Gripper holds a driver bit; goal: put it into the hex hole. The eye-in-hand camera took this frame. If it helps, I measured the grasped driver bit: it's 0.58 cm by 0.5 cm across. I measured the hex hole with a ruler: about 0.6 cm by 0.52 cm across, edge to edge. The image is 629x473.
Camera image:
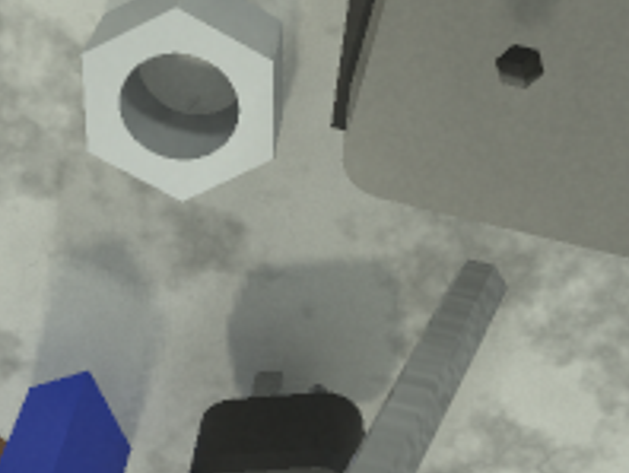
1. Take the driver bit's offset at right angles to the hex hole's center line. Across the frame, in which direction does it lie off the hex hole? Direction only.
left

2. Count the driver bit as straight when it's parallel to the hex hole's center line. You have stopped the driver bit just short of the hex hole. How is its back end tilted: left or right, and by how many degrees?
Left, 19.3°

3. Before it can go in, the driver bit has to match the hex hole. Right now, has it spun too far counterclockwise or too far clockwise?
counterclockwise

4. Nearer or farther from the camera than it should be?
farther

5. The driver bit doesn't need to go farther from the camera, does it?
No, it doesn't.
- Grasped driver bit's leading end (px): (481, 280)
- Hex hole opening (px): (519, 66)
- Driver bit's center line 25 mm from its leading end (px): (395, 443)
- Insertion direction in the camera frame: [0.00, -0.40, 0.92]
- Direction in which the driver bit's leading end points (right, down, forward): [0.33, -0.41, 0.85]
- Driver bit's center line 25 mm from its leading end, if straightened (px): (491, 445)
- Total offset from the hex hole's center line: 12.3 mm
